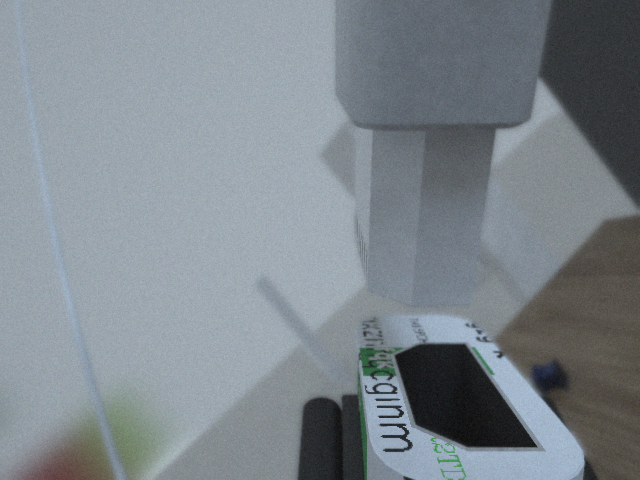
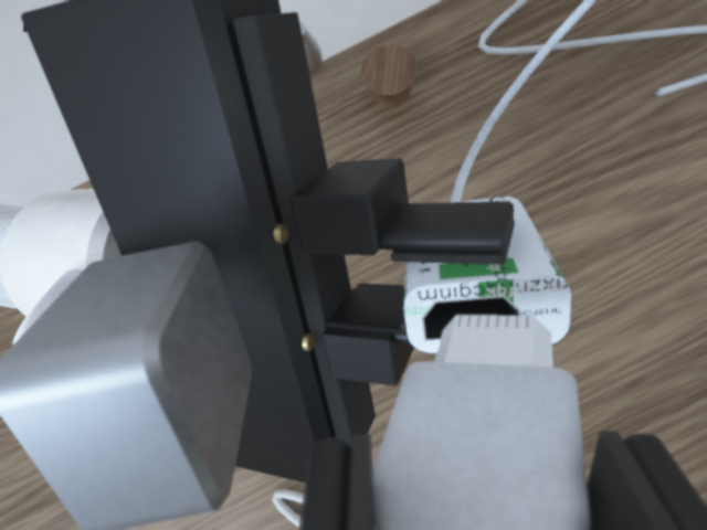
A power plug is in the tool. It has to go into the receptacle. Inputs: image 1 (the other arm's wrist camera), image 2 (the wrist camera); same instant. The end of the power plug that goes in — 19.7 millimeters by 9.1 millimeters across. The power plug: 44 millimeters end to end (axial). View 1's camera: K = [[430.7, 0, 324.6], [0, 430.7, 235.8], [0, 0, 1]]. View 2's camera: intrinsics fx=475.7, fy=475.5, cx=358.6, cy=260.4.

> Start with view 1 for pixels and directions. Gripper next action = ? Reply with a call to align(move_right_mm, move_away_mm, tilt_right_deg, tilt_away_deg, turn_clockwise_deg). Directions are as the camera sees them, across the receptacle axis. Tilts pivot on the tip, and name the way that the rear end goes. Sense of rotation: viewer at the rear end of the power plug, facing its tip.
align(5.5, -2.5, -3, 12, 3)
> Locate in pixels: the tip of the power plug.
(400, 259)
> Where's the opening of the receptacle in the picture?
(448, 384)
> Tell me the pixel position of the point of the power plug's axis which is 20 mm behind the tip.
(412, 66)
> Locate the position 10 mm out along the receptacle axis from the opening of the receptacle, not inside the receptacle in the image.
(451, 296)
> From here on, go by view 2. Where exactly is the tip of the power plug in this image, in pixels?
(495, 334)
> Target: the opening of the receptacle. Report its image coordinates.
(470, 318)
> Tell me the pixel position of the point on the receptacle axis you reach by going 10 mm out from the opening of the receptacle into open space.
(475, 346)
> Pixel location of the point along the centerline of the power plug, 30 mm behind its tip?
(479, 465)
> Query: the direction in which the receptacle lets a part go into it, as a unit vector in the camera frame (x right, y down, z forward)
[0.10, -0.45, 0.88]
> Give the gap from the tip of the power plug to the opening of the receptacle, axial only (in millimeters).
13.1 mm
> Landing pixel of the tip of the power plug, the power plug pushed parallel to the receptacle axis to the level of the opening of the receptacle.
(486, 298)
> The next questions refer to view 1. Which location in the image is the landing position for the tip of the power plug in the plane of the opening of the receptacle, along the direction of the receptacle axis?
(398, 368)
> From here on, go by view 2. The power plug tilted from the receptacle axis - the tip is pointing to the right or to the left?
right
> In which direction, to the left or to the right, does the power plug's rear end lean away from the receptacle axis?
left
